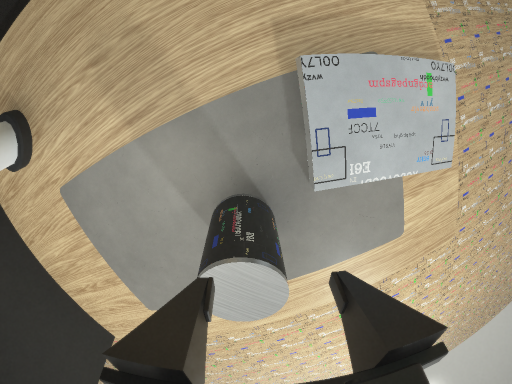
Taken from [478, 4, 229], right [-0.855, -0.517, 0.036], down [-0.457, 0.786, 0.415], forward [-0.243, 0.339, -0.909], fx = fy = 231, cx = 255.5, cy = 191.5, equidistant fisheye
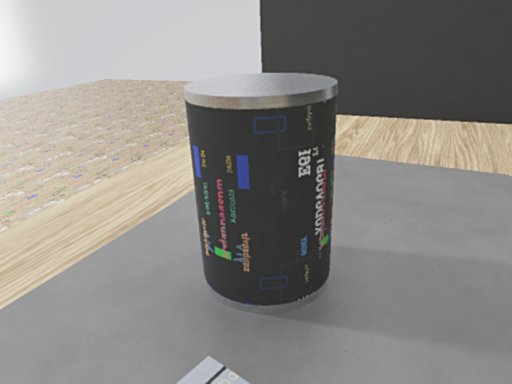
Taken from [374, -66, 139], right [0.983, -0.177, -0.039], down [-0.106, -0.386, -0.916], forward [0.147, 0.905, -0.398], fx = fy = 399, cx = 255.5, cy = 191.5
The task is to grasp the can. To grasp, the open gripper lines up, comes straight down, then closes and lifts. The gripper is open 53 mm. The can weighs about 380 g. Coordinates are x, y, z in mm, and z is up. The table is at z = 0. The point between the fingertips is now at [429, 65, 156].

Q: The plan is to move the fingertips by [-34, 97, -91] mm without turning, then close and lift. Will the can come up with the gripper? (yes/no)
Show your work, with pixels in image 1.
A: Open fingertips: [214, 284] and [266, 284]
Their height above the table: 66 mm
Way in: a finger hits the can at [271, 315].
Answer: no
